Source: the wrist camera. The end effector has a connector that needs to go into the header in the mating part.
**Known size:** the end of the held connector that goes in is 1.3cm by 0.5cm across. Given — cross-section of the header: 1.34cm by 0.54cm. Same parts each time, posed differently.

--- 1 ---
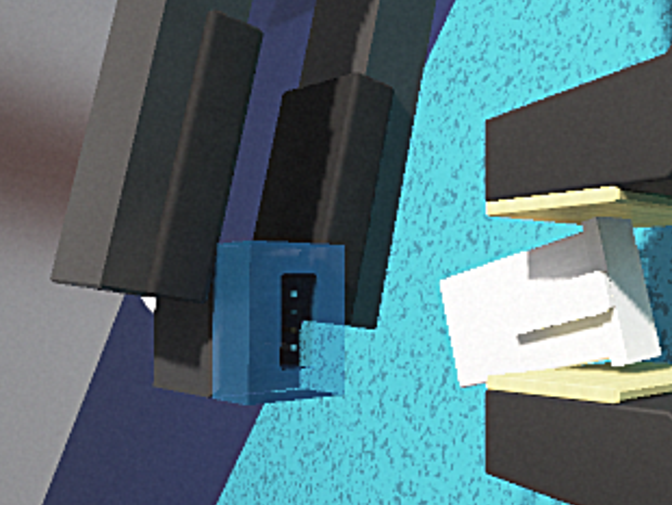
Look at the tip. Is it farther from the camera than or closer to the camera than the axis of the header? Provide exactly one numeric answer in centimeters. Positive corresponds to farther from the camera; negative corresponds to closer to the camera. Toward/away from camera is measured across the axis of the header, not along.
0.58
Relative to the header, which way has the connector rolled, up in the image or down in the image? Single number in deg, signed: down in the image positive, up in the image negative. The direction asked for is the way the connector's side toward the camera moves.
5.1
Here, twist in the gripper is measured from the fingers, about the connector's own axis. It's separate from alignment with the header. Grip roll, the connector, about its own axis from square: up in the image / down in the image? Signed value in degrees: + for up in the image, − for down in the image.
-5.1
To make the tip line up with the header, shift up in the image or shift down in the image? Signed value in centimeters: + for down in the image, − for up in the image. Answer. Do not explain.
-0.05
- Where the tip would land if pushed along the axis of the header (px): (336, 326)

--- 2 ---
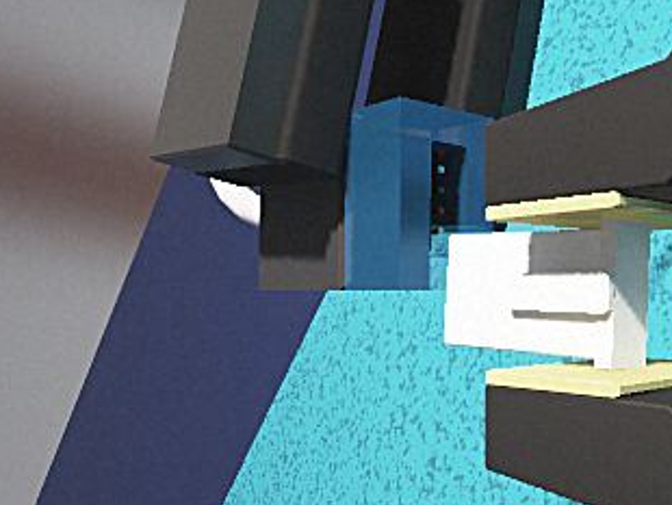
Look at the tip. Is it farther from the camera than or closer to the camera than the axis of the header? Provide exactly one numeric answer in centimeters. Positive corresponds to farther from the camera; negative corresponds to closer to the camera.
0.07
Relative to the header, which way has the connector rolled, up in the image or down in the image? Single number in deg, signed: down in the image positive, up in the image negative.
-2.9
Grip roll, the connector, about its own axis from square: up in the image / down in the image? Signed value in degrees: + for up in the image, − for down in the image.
2.9
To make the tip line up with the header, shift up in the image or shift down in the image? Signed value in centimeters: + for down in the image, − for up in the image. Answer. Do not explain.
-1.11
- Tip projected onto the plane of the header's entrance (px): (460, 290)

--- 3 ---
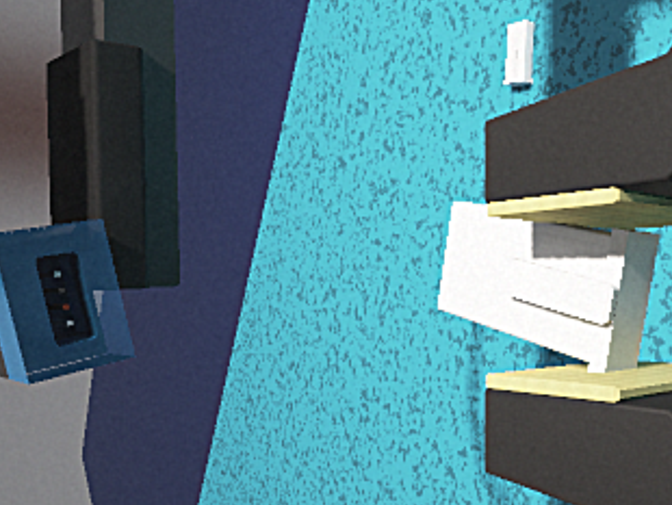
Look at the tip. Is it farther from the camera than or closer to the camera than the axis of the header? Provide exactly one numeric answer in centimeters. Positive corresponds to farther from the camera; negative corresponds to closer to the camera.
2.44
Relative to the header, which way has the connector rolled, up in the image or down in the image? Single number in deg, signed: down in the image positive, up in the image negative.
-12.7
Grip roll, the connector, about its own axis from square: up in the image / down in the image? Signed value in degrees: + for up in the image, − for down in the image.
-0.3
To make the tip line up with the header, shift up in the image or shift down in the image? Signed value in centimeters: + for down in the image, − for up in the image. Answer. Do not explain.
0.37
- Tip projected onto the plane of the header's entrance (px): (233, 269)

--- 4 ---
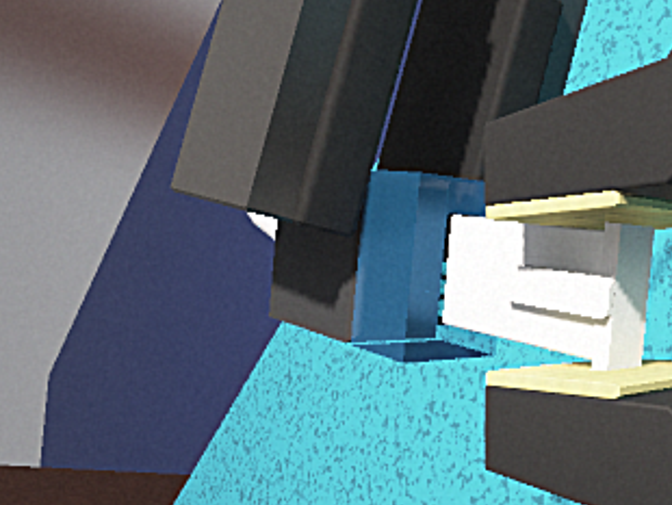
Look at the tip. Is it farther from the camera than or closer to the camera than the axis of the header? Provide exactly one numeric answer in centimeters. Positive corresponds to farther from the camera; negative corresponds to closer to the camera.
0.00
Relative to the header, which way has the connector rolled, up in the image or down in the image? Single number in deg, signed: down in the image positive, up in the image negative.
0.0
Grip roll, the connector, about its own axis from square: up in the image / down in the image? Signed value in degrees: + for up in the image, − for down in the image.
-0.2
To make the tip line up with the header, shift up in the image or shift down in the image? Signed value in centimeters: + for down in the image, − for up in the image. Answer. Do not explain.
0.00
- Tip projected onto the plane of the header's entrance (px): (460, 269)

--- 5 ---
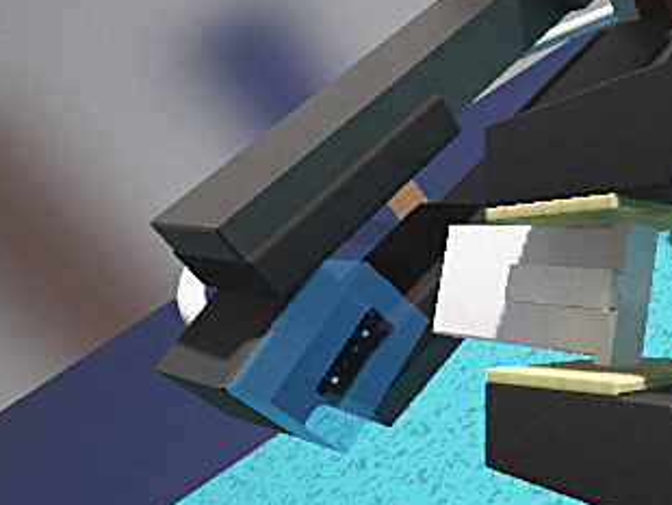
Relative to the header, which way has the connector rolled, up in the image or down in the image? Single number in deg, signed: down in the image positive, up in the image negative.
27.5
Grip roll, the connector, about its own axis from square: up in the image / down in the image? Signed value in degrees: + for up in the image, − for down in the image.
8.7
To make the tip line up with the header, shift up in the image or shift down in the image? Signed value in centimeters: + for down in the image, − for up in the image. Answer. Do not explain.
1.12
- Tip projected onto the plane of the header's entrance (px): (362, 274)

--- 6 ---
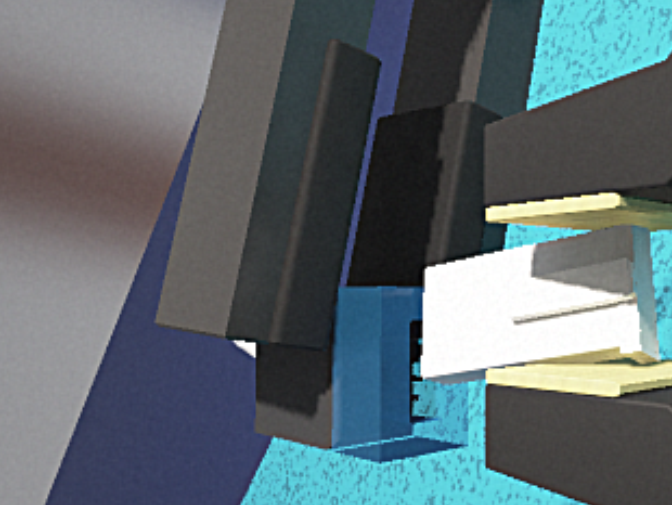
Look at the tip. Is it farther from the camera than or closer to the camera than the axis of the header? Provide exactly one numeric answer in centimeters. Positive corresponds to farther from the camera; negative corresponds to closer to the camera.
-0.79
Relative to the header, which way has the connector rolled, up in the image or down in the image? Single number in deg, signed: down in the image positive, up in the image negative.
-14.5
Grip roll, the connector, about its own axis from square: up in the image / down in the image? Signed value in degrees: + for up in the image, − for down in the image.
16.0
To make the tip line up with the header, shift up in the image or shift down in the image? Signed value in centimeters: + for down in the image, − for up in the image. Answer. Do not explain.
0.54
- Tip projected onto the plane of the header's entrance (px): (379, 324)

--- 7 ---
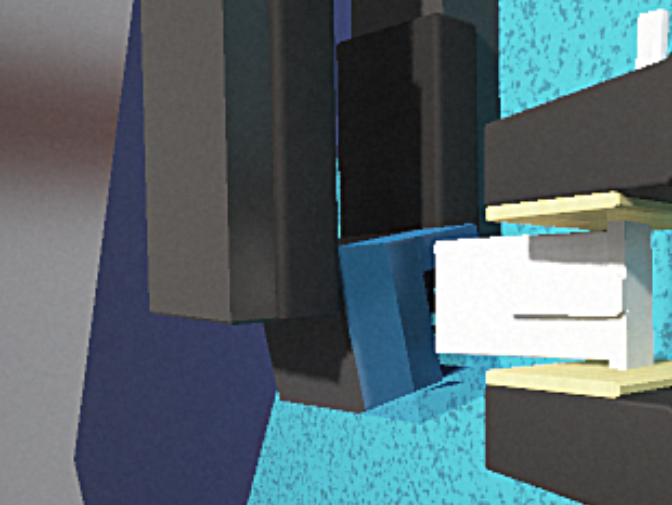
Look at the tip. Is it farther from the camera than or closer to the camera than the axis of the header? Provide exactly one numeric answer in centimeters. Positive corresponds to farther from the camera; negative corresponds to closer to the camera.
-0.30
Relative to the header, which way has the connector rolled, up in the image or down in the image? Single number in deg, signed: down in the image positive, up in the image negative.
-13.0
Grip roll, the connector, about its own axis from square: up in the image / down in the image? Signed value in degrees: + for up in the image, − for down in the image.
0.0
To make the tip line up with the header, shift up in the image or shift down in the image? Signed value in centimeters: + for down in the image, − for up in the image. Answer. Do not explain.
0.28
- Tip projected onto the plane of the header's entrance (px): (430, 297)

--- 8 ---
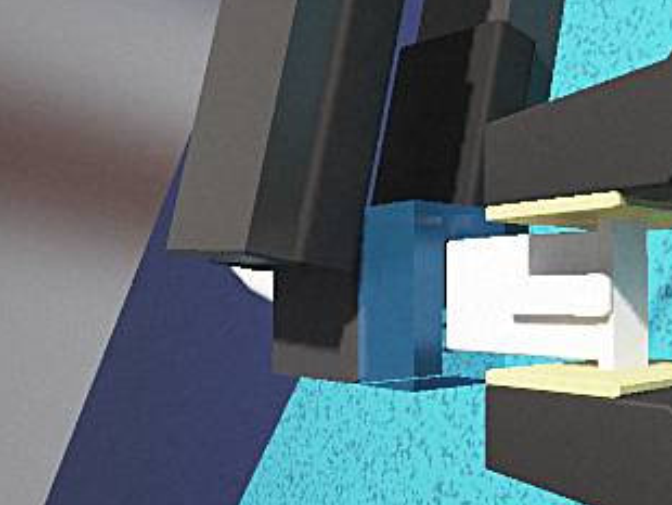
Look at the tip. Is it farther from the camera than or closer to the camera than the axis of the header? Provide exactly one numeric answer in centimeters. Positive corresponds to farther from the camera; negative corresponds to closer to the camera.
0.00
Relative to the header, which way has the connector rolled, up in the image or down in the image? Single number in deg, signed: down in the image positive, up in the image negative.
0.0
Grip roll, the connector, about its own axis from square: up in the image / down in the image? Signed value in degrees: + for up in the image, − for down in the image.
0.0
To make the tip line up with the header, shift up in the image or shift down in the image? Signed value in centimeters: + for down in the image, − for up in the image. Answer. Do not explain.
0.00
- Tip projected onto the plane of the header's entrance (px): (462, 295)
